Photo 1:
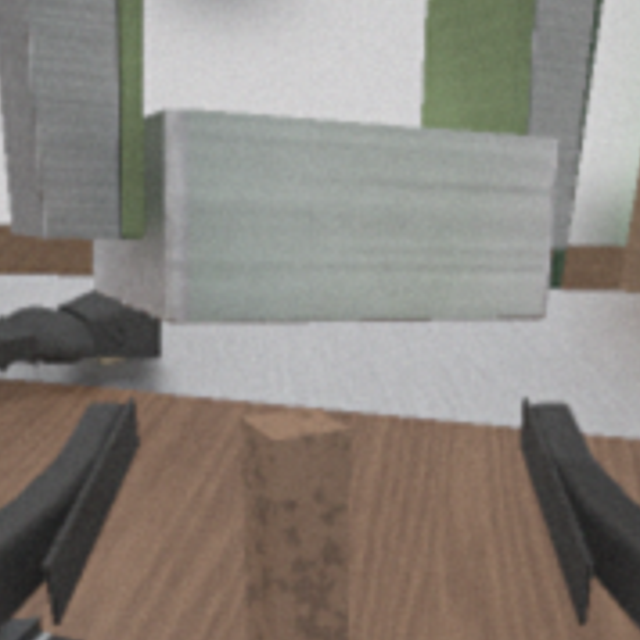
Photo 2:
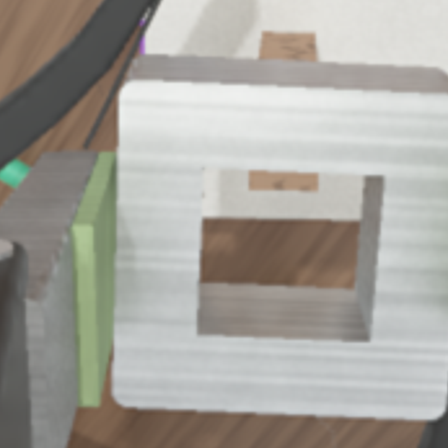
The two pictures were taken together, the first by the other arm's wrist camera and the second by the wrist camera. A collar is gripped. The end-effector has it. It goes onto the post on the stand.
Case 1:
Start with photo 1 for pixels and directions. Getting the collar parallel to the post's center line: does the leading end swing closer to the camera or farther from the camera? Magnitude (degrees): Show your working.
If it were straight, the collar would be seen about 80° from end-on
It's seen about 85° from end-on
Its back end leans 85 - 80 = 5° farther from the camera, so its leading end points closer to the camera
So: 5° farther

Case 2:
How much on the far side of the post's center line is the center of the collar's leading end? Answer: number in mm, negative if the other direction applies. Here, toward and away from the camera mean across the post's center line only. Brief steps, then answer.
Photo 1: leading end at (302, 303), post at (294, 423)
Photo 2: leading end at (281, 211), post at (283, 158)
Let g be the gap along the axis, d the offset away from photo 1's camera, and s the offset to the right in photo 1
s ≈ 0.9 mm
In photo 1 it looks 13.6 mm out along the axis: 0.95 g + 0.3 d = 13.6
In photo 2 it looks 7.0 mm out along the axis: 0.32 g - 0.88 d + 0.35 s = 7.0
Solving: g = 15.0 mm, d = -2.1 mm
So: -2.1

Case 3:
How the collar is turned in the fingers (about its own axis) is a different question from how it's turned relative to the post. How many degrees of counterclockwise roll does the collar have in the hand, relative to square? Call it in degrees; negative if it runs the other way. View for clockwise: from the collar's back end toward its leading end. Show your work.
Across its leading end, its midline runs from (123, 304) to (455, 302)
Square in the fingers, that would run from (125, 305) to (451, 302)
So it's rolled about 3° clockwise
So: -3

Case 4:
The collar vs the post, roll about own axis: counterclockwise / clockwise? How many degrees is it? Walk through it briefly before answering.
Across its leading end, its midline runs from (123, 304) to (455, 302)
Matched to the post, that would run from (125, 305) to (451, 302)
So it's rolled about 3° clockwise
So: 3° clockwise

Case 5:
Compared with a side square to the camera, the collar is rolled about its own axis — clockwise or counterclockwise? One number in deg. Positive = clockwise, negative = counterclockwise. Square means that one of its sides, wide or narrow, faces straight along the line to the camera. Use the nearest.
-21
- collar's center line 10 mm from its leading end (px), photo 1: (304, 213)
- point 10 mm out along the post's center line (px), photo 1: (294, 341)
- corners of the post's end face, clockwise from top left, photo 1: (241, 417), (314, 407), (350, 429), (272, 440)
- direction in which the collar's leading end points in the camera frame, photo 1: [-0.03, 0.98, 0.18]
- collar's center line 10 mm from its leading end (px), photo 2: (285, 235)
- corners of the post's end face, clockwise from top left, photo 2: (248, 124), (319, 125), (318, 191), (248, 190)
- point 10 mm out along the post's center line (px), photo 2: (282, 182)
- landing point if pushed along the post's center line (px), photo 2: (283, 173)
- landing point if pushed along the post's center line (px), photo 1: (302, 428)

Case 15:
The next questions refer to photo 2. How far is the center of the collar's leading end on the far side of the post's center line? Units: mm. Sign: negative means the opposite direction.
2.3

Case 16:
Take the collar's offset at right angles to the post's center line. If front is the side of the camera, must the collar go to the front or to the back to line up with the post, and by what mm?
To the front, 2.3 mm.
